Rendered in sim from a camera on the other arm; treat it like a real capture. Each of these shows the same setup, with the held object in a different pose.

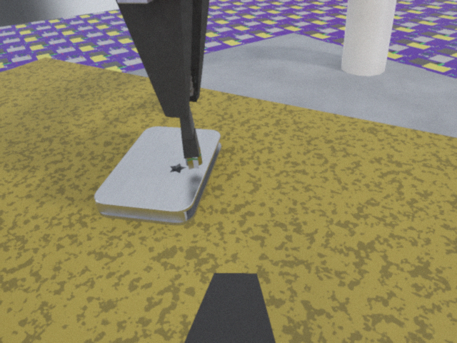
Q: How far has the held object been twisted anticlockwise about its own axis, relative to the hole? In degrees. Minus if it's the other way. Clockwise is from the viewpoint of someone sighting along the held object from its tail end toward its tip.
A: 14
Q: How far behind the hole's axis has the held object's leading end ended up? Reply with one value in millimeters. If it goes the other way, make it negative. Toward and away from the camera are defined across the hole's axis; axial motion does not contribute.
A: -7.9
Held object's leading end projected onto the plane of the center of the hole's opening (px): (195, 172)
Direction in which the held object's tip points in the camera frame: [0.10, 0.86, 0.50]
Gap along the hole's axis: 5.7 mm

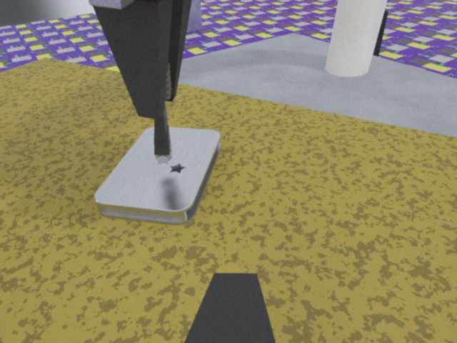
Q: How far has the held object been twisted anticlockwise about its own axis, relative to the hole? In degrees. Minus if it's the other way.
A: 16
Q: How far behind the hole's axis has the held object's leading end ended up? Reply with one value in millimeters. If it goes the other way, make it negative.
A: -0.6
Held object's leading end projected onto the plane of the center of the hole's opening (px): (165, 170)
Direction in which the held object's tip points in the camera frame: [-0.07, 0.76, 0.64]
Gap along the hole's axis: 9.0 mm

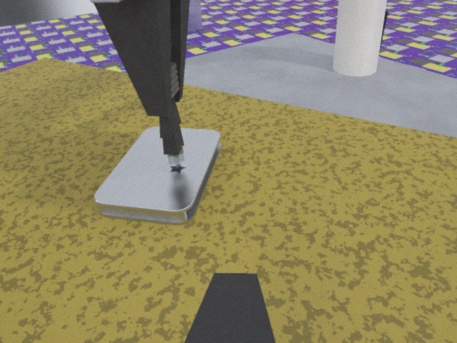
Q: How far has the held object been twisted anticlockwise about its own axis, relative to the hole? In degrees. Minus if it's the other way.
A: 0
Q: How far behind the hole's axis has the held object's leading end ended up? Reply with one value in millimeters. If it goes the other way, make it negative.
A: 0.0
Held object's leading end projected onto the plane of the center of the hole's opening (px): (177, 168)
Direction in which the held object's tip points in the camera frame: [0.04, 0.81, 0.59]
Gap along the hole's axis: 6.1 mm

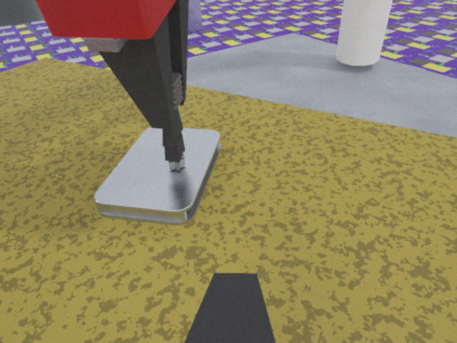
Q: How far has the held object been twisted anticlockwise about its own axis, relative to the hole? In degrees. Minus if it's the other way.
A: 0
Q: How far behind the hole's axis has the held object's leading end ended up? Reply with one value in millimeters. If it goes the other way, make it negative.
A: 0.0
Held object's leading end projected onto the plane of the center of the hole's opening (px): (177, 168)
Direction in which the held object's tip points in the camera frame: [-0.01, 0.75, 0.66]
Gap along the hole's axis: 1.9 mm
